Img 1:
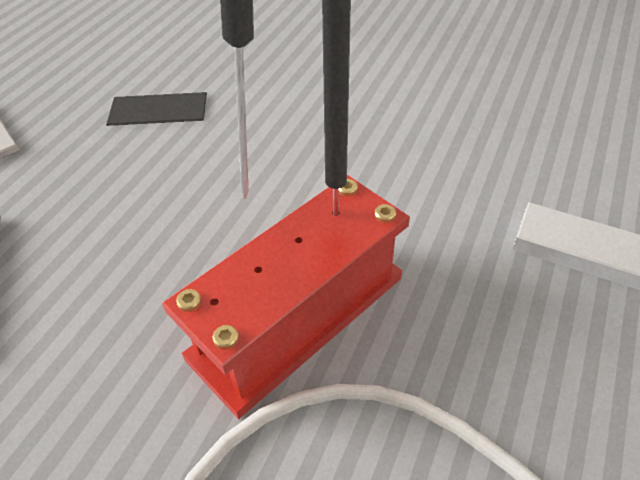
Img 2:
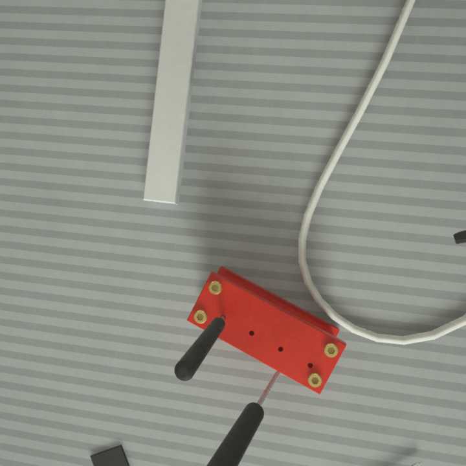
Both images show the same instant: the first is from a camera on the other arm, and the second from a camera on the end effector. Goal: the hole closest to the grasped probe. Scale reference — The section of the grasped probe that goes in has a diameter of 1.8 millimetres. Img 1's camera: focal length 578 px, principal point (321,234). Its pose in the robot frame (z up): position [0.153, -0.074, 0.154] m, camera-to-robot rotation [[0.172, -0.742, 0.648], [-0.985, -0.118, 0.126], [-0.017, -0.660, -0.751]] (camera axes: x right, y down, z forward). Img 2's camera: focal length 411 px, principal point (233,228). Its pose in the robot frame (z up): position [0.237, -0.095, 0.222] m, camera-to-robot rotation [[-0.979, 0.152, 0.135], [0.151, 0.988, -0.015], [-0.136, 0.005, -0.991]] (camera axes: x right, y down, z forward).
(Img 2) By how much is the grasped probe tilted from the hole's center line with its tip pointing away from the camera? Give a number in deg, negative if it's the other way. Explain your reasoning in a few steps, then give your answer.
Tip at (279,370)
50 mm back along its center line: (246,425)
If it were straight, that would be at (274,430)
The difference has a component of 0.3 px nearer to the camera
At about 3.37 px/mm, that's 0.3 / 3.37 = 0.1 mm
Its rear end leans asin(0.1 / 50) = 0° that way
Final answer: 0
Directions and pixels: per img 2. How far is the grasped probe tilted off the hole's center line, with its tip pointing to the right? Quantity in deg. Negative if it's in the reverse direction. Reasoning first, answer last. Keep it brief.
Tip at (279,370)
50 mm back along its center line: (246,425)
If it were straight, that would be at (274,430)
The difference has a component of 28.3 px to the left
At about 3.42 px/mm, that's 28.3 / 3.42 = 8.3 mm
Its rear end leans asin(8.3 / 50) = 10° that way, so its tip points to the right
Final answer: 10
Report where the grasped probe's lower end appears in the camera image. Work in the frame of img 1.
(245,199)
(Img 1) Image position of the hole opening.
(258,269)
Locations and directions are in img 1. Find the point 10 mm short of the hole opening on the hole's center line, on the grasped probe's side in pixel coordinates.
(254,247)
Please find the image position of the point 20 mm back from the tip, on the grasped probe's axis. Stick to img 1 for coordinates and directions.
(242,128)
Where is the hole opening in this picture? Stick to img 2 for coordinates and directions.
(280,349)
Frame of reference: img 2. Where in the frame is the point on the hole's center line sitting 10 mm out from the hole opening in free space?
(280,355)
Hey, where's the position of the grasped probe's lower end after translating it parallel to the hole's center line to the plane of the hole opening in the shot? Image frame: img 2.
(280,350)
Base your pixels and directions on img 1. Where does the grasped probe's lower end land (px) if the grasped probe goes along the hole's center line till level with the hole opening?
(256,269)
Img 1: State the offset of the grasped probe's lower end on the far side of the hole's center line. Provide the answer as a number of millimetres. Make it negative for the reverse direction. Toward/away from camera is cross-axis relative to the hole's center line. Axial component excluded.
0.2
